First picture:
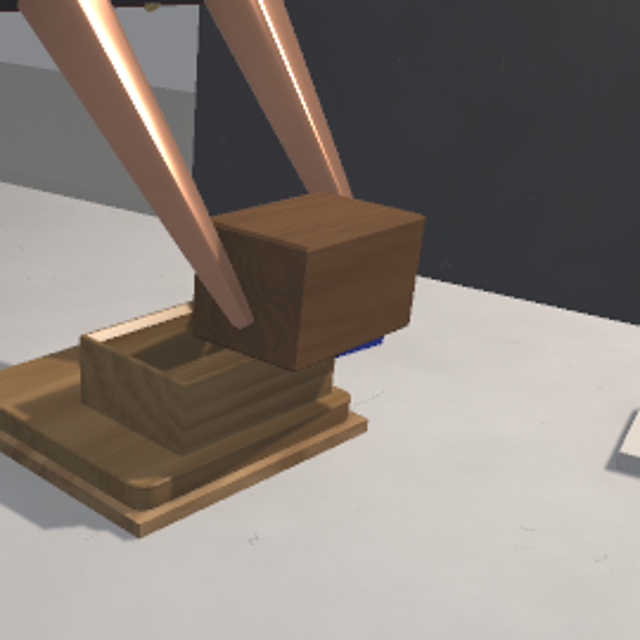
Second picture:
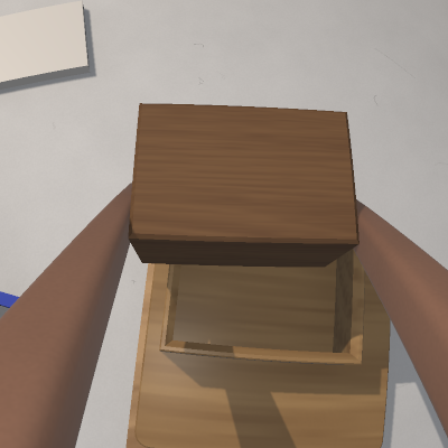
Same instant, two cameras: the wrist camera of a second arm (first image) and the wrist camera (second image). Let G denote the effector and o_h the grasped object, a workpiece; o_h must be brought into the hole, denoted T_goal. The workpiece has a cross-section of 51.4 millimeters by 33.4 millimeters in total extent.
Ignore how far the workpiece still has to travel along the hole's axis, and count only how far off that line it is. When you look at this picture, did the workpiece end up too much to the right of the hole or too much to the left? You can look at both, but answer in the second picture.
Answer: left
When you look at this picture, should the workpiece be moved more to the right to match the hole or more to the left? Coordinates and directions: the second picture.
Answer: right
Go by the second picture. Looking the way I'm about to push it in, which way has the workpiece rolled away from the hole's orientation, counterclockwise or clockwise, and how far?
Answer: Counterclockwise, 4°.
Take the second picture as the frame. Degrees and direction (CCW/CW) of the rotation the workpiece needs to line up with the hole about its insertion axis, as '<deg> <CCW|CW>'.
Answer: 4 CW
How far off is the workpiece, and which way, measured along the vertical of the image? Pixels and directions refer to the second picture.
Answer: 23 mm toward the top
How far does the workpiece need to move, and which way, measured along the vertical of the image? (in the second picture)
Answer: 23 mm toward the bottom
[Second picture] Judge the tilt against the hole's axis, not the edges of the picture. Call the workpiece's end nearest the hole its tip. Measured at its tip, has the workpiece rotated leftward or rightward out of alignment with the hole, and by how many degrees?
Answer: Rightward, 3°
